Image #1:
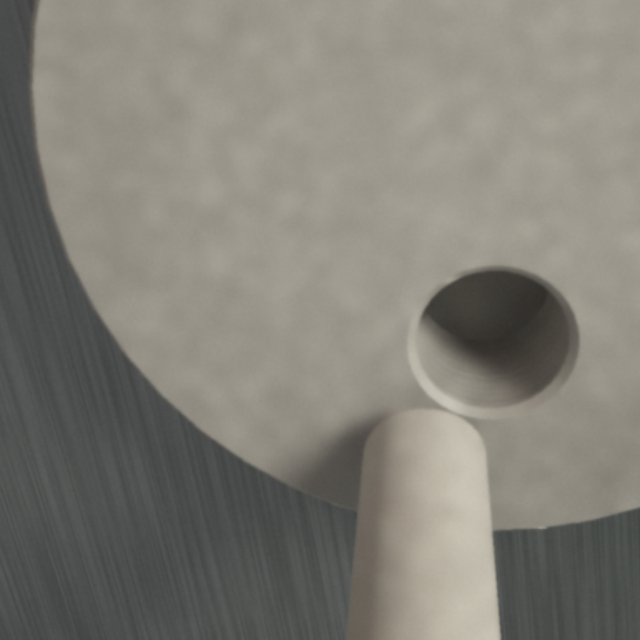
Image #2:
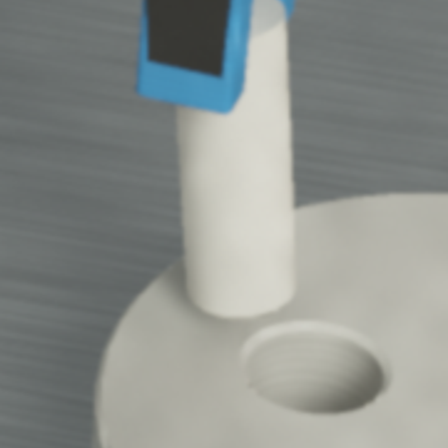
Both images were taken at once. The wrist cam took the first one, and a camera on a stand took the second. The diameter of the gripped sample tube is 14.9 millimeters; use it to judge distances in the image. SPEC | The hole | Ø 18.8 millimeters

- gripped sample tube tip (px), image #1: (424, 451)
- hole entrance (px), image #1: (493, 345)
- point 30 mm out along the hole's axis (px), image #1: (516, 499)
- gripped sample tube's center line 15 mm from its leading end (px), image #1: (424, 545)
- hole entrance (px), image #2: (315, 366)
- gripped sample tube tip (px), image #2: (242, 292)
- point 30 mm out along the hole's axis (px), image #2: (336, 181)
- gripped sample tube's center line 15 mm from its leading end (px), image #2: (237, 199)
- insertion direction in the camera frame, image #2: [-0.06, 0.84, 0.53]
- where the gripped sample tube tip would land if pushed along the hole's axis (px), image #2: (240, 310)
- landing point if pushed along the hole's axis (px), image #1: (424, 437)

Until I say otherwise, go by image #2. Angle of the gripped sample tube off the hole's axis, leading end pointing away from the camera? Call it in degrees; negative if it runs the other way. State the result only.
-2.0

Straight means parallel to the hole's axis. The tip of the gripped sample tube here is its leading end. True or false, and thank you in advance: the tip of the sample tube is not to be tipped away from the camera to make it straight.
False

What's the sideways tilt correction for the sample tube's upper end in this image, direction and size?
Right, 7.2°

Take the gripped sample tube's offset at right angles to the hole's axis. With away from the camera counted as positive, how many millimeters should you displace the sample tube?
-11.0 mm

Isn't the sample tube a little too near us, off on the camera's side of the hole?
No

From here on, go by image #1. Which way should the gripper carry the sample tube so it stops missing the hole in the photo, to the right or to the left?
It should carry it to the right.

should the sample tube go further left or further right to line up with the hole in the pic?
further right
